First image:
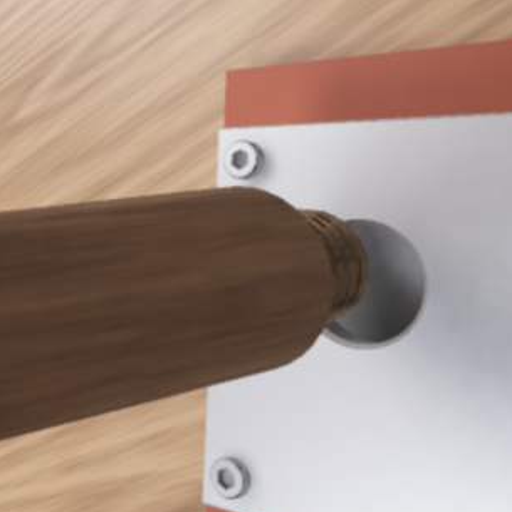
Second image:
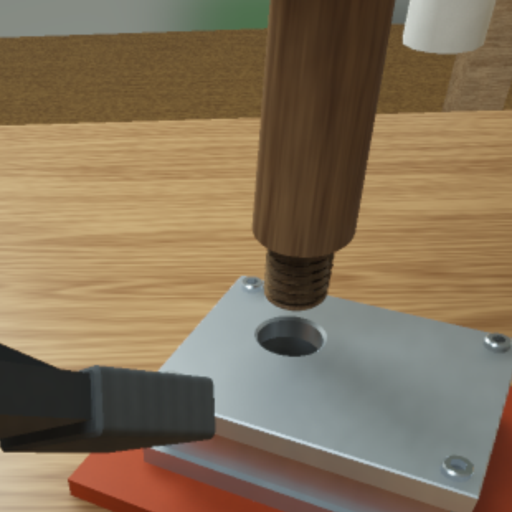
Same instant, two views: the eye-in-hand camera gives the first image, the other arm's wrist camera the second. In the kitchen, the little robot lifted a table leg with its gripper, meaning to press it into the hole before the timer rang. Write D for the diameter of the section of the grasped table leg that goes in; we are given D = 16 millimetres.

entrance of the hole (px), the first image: (358, 284)
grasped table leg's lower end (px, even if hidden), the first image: (312, 265)
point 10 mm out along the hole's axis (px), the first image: (321, 282)
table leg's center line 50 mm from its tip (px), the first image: (65, 310)
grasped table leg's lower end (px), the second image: (295, 292)
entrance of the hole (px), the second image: (290, 335)
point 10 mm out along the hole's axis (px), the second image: (295, 300)
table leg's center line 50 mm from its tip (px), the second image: (323, 65)
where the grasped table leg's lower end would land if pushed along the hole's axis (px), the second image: (290, 330)
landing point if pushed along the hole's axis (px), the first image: (352, 267)
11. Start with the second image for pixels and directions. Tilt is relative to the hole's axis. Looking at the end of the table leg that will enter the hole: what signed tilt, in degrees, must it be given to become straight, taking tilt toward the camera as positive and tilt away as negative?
7°
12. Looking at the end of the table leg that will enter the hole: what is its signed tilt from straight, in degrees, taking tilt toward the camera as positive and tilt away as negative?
-7°
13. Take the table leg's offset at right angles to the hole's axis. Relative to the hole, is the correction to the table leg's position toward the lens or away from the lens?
Toward the lens
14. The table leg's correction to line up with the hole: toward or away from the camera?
Toward
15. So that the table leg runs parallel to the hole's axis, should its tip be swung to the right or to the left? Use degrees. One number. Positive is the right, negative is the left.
-1
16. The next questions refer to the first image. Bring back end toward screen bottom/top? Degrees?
Toward screen top, 7°
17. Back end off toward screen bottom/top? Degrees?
Toward screen bottom, 7°
